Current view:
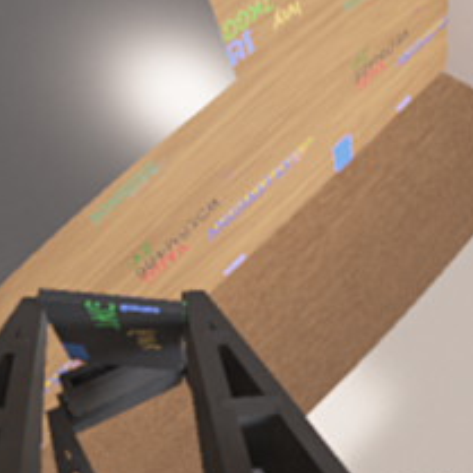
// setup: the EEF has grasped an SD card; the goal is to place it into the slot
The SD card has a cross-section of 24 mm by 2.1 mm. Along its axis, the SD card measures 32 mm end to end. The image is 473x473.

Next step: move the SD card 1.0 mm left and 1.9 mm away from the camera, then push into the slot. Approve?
No. Swing the SD card's tail end 5.4° right and 4.7° away from the camera, pivoting on its leading end. Turn it 34.5° counterclockwise, as seen from its tail end. Then make that move, and guide it straight in.

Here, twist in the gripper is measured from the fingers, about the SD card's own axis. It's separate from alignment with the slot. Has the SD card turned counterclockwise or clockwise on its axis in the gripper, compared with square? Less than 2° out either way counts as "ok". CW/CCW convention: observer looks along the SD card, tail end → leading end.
Clockwise

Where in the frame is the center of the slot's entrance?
[120, 360]

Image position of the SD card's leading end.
[125, 362]

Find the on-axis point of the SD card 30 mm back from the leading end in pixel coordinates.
[110, 304]

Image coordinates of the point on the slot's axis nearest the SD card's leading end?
[121, 353]

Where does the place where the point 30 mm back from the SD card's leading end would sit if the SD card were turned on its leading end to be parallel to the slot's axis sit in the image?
[128, 291]

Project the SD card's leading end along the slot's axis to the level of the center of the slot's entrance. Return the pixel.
[125, 369]
